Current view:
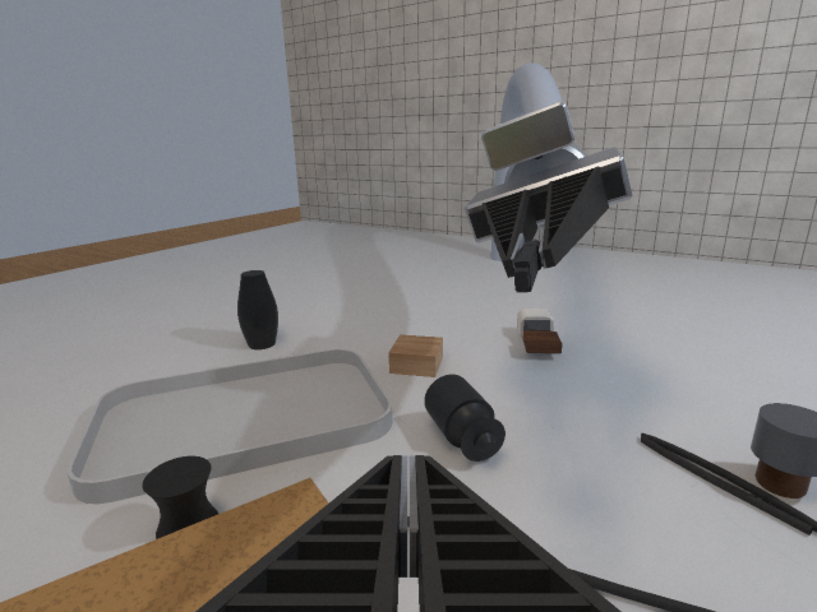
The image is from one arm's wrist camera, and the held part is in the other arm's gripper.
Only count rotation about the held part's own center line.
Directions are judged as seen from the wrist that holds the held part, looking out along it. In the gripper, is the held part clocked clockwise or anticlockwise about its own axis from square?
Anticlockwise
